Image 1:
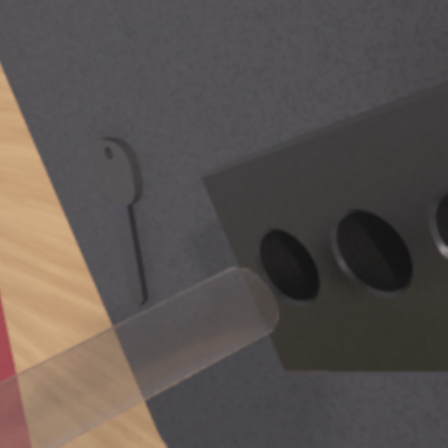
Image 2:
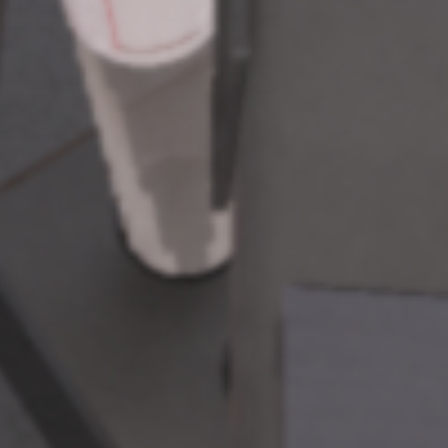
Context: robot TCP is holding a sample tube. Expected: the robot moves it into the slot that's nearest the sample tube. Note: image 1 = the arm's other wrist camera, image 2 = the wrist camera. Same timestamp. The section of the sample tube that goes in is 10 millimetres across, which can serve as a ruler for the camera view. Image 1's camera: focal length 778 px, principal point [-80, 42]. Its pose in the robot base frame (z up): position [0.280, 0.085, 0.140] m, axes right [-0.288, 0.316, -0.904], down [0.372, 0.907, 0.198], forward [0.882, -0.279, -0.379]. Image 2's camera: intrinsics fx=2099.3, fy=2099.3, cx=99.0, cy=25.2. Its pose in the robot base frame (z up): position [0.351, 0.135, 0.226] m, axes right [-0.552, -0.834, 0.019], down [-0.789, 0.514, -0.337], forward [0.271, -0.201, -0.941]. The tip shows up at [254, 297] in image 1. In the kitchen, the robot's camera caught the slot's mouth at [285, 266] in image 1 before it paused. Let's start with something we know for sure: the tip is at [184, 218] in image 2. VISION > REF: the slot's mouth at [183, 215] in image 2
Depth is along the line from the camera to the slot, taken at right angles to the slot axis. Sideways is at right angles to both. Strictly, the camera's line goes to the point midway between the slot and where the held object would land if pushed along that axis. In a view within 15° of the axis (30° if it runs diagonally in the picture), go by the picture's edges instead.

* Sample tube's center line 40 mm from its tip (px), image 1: [20, 418]
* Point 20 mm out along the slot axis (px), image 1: [185, 309]
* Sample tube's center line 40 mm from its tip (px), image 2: [155, 42]
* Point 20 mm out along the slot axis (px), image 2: [198, 150]
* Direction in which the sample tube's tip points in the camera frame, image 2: [0.08, 0.37, 0.93]
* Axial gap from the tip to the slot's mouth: 9.3 mm
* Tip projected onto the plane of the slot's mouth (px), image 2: [178, 245]
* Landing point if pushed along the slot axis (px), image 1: [300, 277]
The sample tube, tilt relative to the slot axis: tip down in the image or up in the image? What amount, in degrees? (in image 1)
Up, 3 deg
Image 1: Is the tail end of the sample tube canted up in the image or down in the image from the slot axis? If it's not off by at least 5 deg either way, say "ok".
ok
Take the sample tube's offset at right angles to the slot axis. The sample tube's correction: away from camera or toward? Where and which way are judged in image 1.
Away from the camera.
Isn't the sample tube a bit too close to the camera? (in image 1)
Yes
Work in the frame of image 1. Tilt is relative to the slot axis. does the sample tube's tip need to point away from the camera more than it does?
yes
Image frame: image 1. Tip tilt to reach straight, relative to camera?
5° away from the camera.
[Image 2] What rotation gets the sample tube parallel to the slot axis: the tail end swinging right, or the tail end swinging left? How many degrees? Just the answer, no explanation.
Right, 6 deg
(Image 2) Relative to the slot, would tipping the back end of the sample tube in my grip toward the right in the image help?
Yes
